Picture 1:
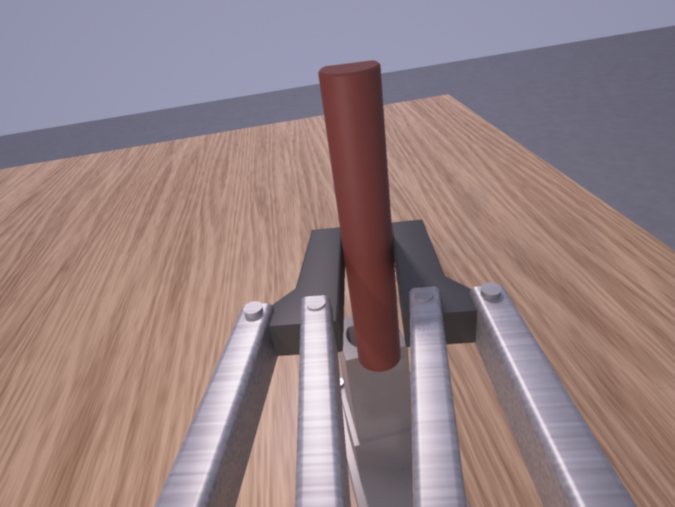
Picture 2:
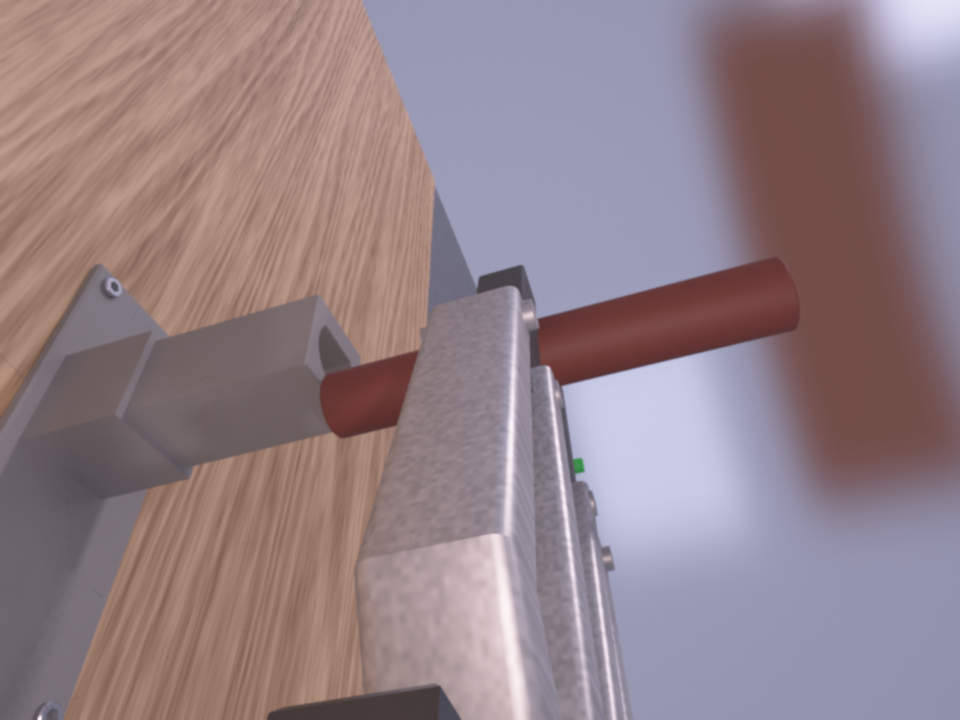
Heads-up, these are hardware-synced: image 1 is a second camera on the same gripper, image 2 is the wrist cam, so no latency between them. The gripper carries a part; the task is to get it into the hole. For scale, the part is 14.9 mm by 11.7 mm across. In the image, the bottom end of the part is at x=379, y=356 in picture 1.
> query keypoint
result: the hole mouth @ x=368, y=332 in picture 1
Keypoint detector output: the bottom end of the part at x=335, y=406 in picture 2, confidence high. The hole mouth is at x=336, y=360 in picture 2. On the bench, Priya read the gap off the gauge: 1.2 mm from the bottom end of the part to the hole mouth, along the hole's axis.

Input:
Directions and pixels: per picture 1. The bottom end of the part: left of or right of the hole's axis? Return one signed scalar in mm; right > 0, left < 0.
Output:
3

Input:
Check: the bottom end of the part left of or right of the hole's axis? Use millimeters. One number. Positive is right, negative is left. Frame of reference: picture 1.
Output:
3

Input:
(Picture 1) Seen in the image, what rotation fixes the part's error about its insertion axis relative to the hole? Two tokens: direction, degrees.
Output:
anticlockwise 13

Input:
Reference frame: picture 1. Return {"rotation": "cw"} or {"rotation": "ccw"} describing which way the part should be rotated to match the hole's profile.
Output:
{"rotation": "ccw"}

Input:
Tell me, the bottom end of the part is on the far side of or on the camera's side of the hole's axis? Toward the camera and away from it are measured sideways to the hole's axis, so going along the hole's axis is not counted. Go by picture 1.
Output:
Camera's side

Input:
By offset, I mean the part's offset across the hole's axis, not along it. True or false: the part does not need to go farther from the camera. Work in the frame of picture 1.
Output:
False
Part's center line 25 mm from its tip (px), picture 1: x=373, y=300
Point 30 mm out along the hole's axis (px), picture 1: x=360, y=267
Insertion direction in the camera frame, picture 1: [0.12, 0.83, 0.54]
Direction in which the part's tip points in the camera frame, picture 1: [0.12, 0.83, 0.54]
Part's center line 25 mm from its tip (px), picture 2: x=440, y=379
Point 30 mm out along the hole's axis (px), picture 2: x=456, y=328
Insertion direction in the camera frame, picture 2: [-0.95, 0.24, 0.19]
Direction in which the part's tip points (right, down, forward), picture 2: [-0.95, 0.24, 0.19]
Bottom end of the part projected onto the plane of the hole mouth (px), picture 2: x=330, y=407
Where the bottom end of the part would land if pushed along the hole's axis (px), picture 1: x=379, y=358

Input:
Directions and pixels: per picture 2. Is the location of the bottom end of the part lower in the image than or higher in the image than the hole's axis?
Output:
Lower

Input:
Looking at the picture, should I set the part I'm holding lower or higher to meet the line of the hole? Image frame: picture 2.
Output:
higher
